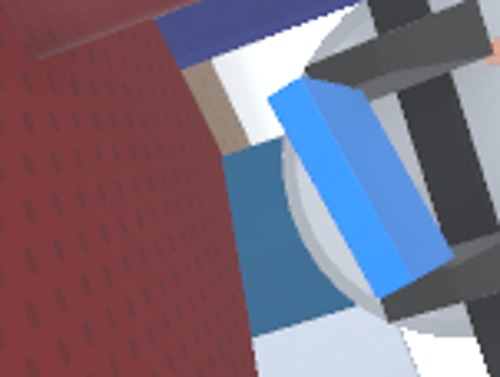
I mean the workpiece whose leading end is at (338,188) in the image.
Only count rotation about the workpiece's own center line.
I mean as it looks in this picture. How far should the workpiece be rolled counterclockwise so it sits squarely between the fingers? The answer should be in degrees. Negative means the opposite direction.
-11
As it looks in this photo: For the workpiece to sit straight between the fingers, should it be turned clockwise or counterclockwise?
clockwise
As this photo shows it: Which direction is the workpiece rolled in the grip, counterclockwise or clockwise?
counterclockwise
